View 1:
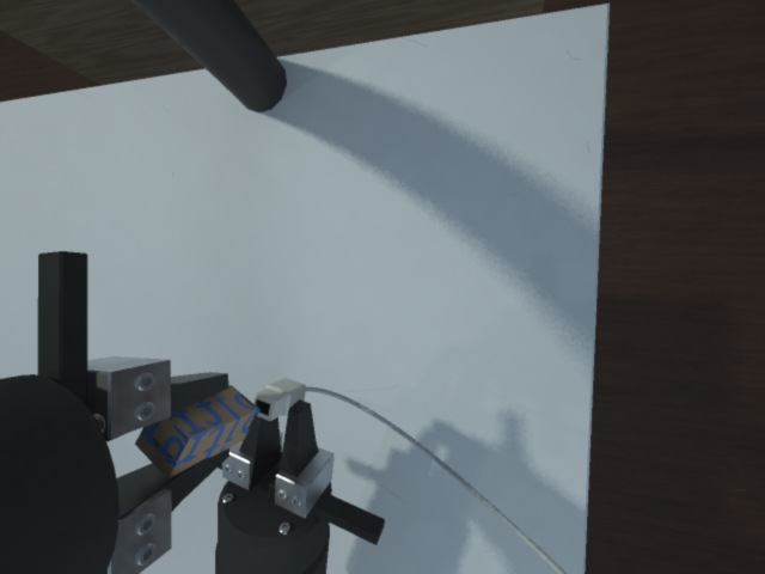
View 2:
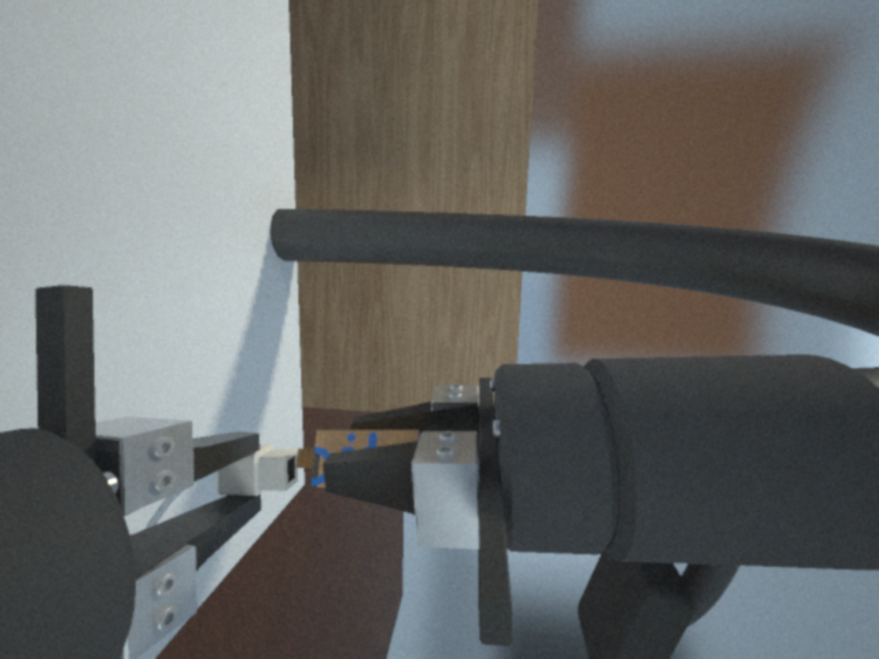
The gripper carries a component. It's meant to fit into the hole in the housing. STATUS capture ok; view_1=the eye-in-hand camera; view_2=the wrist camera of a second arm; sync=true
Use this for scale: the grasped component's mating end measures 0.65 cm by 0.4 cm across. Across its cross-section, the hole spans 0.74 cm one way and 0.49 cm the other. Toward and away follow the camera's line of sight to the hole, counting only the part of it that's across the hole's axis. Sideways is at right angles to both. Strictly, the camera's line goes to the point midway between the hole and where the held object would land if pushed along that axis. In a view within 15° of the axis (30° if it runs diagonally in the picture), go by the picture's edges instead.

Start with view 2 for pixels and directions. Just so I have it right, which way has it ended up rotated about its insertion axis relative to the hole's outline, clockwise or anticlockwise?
Clockwise

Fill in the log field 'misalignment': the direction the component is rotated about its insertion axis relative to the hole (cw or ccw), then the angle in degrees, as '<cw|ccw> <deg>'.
cw 18

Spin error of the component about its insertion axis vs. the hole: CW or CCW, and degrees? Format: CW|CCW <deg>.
CW 18

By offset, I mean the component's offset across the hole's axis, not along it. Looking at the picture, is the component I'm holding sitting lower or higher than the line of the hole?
higher

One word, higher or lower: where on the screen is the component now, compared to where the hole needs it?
higher

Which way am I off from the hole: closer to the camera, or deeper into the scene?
Closer to the camera.

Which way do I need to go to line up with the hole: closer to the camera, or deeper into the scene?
Deeper into the scene.

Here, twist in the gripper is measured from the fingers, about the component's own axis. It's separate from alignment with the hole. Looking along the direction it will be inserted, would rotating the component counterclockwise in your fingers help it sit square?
Yes

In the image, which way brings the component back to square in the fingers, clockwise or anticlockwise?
anticlockwise
